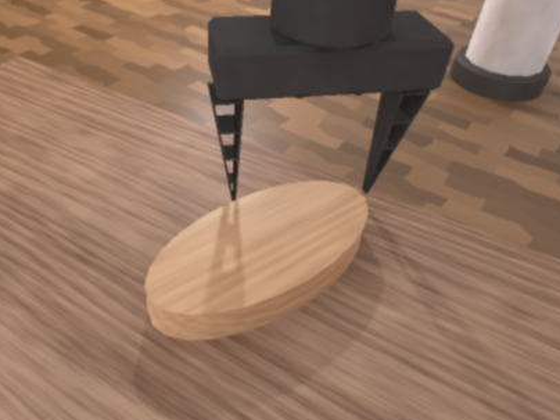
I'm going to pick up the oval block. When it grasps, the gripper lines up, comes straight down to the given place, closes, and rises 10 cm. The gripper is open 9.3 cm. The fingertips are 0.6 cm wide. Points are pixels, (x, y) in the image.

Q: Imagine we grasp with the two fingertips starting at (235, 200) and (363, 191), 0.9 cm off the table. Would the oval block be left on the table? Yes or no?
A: Yes
